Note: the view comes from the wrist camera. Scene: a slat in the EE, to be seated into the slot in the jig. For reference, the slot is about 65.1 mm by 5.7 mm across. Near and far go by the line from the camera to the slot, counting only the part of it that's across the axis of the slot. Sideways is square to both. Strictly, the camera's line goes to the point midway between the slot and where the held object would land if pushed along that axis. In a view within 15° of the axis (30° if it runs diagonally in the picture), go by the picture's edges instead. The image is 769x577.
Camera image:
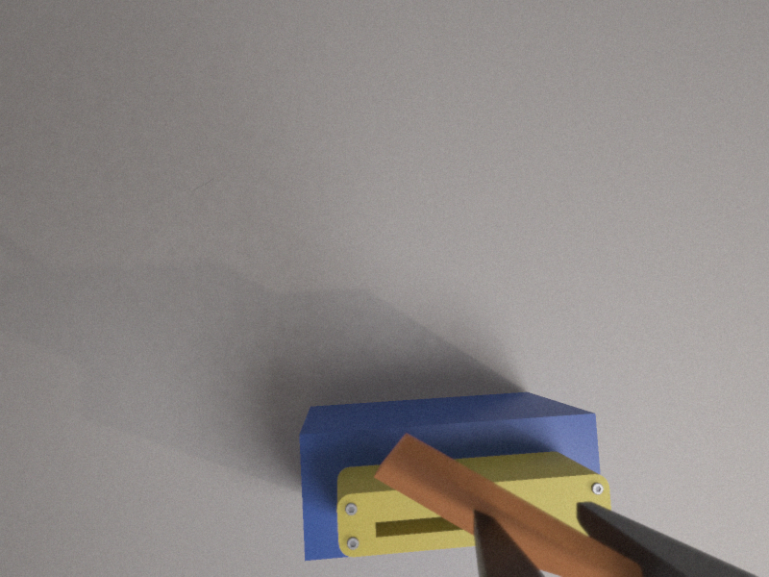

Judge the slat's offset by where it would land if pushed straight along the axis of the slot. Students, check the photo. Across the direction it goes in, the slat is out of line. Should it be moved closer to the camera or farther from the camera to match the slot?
Farther
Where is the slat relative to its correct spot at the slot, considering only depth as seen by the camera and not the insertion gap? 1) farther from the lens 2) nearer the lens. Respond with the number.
2
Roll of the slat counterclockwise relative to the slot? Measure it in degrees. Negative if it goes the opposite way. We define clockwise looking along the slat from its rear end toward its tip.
-33
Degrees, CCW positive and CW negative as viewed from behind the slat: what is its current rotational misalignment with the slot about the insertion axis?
-33°
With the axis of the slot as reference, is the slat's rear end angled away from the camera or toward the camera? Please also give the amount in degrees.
Toward, 16 deg
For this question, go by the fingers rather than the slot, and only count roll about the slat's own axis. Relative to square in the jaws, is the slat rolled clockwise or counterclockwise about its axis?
Clockwise
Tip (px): [449, 514]
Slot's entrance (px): [458, 522]
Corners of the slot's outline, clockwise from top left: [375, 522], [538, 508], [539, 523], [376, 537]
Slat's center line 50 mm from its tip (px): [480, 516]
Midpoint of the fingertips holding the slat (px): [530, 513]
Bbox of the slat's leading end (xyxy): [373, 467, 527, 564]
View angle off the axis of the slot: 23 deg
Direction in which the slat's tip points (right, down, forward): [-0.06, 0.38, 0.92]
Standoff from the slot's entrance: 6.4 mm
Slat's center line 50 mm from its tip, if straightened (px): [485, 575]
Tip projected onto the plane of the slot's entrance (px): [445, 509]
